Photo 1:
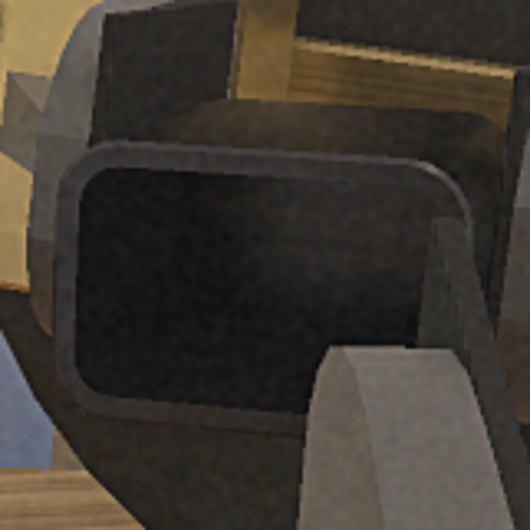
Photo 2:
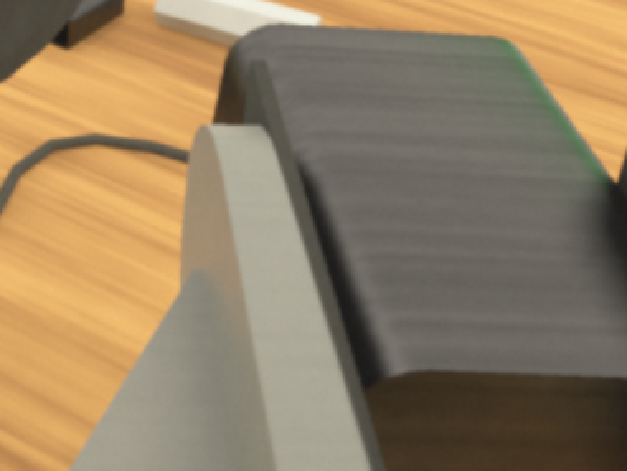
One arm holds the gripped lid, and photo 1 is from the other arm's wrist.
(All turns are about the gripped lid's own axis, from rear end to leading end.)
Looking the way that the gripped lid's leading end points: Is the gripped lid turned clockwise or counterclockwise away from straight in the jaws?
Clockwise

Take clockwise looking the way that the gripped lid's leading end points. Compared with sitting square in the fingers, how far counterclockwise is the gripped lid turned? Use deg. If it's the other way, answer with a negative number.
-4.7
